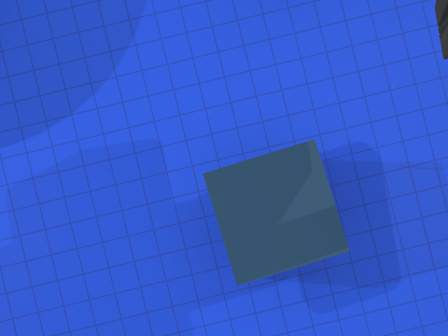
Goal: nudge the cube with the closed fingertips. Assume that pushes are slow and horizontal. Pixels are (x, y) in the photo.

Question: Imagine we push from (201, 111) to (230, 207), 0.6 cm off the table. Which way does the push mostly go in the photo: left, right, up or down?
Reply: down

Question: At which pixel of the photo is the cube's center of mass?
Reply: (273, 215)

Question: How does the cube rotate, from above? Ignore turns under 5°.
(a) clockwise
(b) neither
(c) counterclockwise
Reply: c
